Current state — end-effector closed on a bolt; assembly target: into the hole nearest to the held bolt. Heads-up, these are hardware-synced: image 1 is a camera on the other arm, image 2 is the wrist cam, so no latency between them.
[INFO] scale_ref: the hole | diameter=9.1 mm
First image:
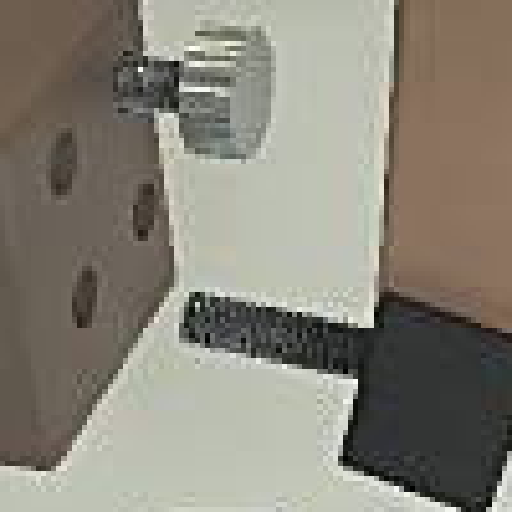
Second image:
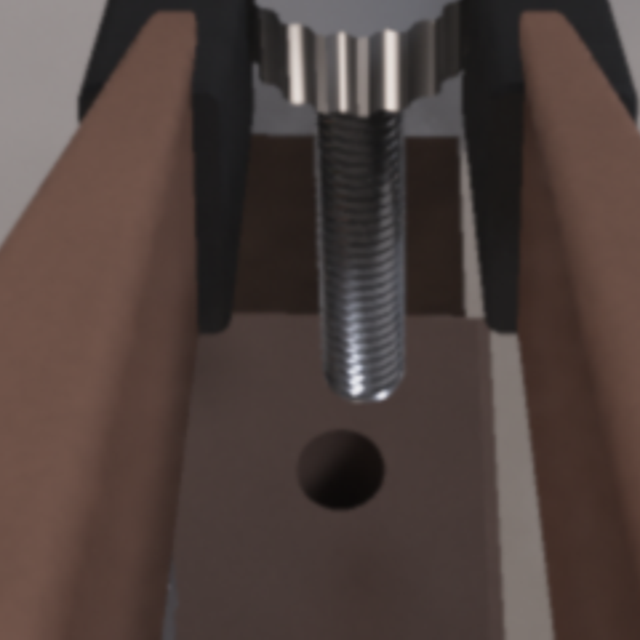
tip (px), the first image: (188, 316)
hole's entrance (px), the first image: (85, 298)
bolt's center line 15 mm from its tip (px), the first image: (289, 337)
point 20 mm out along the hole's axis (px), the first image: (214, 315)
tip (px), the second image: (363, 371)
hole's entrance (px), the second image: (340, 469)
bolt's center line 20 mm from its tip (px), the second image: (360, 214)
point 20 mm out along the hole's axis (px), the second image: (338, 342)
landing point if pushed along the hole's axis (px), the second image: (363, 479)
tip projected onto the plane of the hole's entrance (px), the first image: (77, 301)
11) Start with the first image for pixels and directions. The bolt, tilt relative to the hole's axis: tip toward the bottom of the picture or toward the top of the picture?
up
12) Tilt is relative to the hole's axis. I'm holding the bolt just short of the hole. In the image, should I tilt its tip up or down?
Down
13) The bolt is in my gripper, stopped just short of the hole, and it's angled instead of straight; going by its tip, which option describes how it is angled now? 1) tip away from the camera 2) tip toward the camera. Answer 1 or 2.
2
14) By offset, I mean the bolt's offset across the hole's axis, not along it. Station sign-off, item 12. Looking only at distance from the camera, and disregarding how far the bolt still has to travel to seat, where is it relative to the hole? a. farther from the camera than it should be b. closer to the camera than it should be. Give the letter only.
b
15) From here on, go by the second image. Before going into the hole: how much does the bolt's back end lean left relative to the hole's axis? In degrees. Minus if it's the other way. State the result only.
0
